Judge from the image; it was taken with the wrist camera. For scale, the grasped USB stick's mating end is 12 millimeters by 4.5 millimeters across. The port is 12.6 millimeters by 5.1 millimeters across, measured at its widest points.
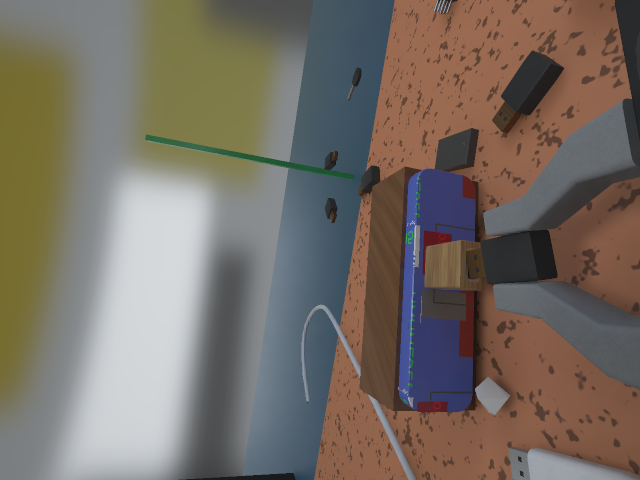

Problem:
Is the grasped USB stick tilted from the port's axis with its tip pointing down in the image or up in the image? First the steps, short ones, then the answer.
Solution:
Tip at (471, 264)
30 mm back along its center line: (529, 256)
If it were straight, that would be at (530, 259)
The difference has a component of 3.2 px up in the image
At about 2.83 px/mm, that's 3.2 / 2.83 = 1.1 mm
Its back end leans asin(1.1 / 30) = 2° that way, so its tip points down in the image
Answer: down

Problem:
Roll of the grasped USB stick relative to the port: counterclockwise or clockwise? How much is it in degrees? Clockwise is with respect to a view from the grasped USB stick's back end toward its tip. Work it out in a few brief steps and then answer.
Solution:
Across its tip, its midline runs from (469, 251) to (473, 278)
Matched to the port, that would run from (471, 251) to (471, 278)
So it's rolled about 10° counterclockwise
Answer: 10° counterclockwise

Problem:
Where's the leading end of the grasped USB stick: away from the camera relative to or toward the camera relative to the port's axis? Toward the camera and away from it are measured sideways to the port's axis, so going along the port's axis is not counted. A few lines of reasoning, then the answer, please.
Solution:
Tip at (471, 264), port at (472, 265)
Gap along the axis ≈ 0.4 mm
Pushed straight in, it lands at (470, 264)
Its miss has a component of 1.7 px toward the camera
Scale that way ≈ 1.88 px/mm
Offset = 1.7 / 1.88 = 0.9 mm
Answer: toward

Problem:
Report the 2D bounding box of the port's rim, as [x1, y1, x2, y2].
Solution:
[467, 250, 477, 280]

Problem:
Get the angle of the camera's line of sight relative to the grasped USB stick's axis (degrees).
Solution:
40

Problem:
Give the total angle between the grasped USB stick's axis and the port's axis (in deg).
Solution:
2
